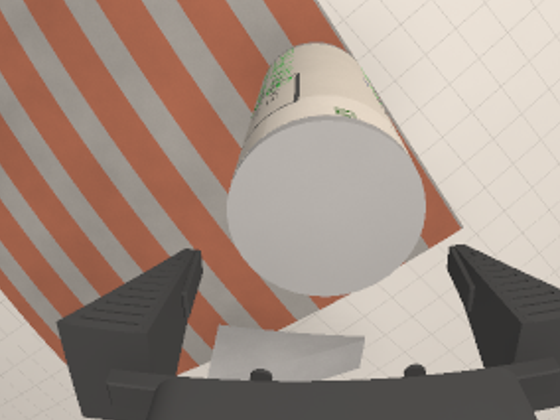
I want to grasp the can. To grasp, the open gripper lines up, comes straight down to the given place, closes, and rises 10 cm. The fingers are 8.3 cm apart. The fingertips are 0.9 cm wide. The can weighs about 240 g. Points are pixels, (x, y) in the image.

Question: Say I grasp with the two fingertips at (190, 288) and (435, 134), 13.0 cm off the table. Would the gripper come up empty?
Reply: No.
